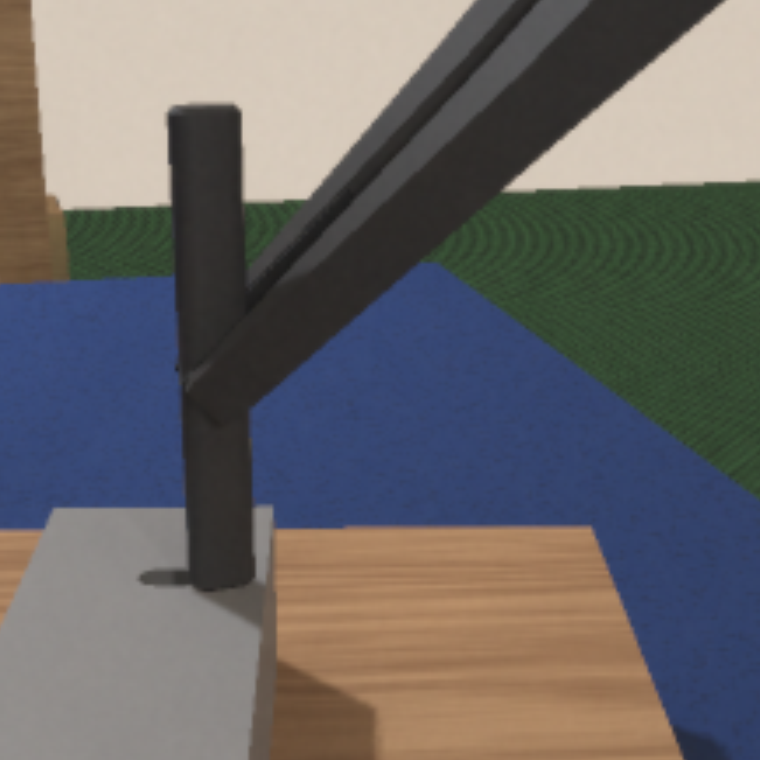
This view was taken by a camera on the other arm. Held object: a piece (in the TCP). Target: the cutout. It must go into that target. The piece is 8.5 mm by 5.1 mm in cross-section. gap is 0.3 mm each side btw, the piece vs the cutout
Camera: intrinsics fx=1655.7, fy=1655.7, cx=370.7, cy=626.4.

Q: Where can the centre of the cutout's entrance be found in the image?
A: (174, 577)

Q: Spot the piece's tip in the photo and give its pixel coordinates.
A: (222, 583)

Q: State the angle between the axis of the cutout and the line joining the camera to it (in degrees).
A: 68°

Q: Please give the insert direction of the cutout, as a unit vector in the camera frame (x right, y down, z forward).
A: [0.00, 0.91, 0.41]

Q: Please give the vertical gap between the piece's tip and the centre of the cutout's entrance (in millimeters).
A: 0 mm

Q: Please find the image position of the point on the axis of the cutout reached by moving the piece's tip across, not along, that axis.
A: (174, 576)

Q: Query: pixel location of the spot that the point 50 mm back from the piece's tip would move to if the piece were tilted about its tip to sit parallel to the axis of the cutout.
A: (206, 178)

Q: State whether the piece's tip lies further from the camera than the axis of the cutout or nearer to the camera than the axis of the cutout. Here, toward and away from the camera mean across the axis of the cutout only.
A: nearer

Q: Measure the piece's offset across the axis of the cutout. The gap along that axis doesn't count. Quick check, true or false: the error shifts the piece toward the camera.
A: True

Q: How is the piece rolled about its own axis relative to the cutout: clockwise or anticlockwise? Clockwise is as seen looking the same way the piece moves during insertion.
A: anticlockwise

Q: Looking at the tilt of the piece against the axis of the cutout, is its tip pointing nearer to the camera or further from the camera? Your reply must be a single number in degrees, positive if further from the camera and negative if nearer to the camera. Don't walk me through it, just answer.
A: 0
